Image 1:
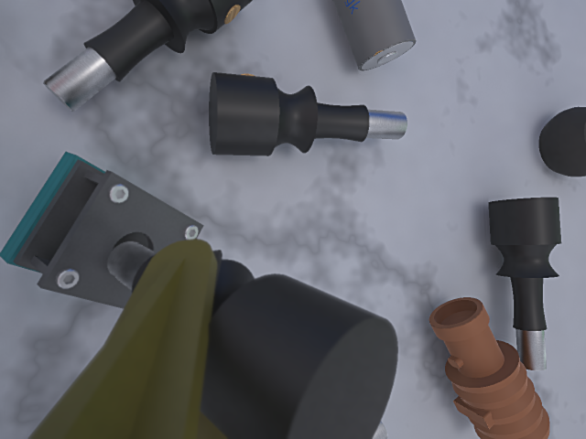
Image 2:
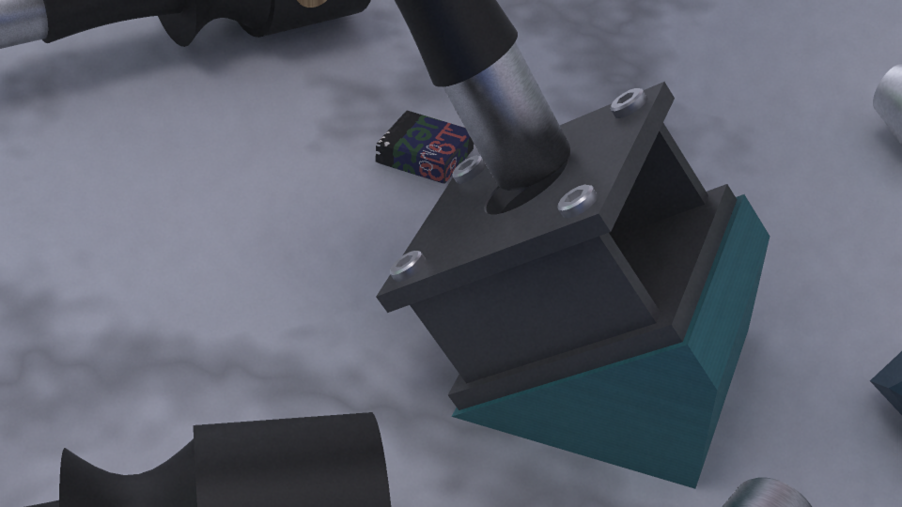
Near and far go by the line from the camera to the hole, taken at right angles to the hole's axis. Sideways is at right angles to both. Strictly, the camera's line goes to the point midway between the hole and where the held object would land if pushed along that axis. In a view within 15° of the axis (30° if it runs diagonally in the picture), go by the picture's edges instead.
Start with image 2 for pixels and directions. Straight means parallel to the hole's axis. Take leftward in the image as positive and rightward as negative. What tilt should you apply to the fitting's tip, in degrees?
-5°
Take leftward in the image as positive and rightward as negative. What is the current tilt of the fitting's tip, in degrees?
5°
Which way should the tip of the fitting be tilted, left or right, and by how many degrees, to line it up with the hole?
Right, 5 degrees
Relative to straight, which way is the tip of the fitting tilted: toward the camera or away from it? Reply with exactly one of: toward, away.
away
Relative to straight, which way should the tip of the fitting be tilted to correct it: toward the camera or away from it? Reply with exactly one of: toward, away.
toward
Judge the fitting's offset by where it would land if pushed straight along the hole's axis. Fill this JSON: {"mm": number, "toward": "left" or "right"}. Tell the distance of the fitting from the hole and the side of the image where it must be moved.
{"mm": 3.0, "toward": "left"}
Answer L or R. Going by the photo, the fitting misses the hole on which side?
R
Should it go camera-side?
Yes.
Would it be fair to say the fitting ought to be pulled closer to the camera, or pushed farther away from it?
pulled
